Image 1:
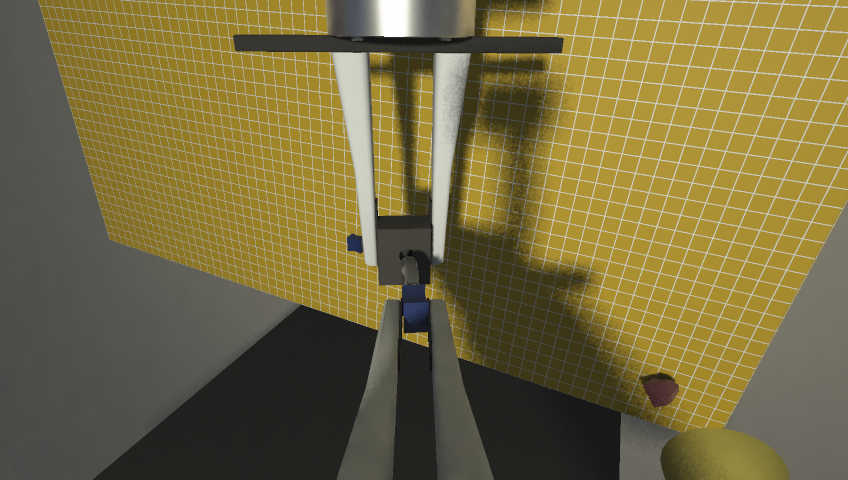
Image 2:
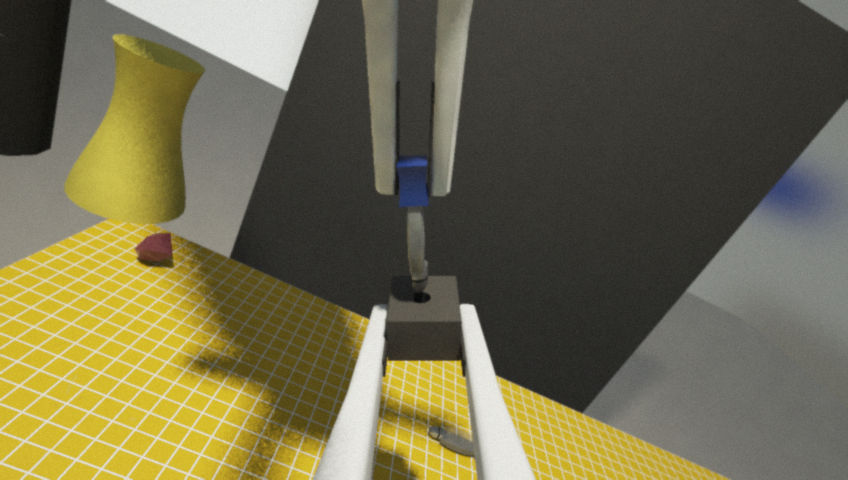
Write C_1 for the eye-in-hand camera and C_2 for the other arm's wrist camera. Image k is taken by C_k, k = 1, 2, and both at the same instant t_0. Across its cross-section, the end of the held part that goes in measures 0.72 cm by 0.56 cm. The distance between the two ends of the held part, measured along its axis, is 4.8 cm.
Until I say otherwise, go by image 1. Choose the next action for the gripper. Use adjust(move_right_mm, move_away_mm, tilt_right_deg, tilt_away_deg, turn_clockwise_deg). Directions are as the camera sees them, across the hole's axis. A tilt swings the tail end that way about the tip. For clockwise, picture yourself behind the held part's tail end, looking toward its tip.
adjust(-0.5, -0.2, -2, 0, 0)
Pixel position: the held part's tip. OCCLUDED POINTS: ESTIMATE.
(408, 259)
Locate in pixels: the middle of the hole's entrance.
(407, 256)
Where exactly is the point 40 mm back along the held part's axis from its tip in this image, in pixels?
(414, 306)
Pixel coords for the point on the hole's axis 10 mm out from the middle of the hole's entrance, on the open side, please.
(407, 266)
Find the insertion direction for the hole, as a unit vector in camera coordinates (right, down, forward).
[-0.05, -0.42, 0.91]
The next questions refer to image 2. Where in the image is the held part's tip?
(418, 290)
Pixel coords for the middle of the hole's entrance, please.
(420, 297)
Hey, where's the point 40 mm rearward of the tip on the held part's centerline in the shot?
(413, 184)
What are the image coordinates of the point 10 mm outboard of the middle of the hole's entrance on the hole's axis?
(420, 273)
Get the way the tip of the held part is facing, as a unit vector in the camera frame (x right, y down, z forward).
[0.04, 0.91, 0.42]
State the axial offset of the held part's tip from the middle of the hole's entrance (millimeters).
2.9 mm
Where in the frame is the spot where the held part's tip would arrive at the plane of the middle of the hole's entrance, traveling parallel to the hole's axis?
(418, 297)
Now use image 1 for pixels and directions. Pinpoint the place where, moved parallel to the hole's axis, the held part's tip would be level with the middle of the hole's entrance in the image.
(408, 256)
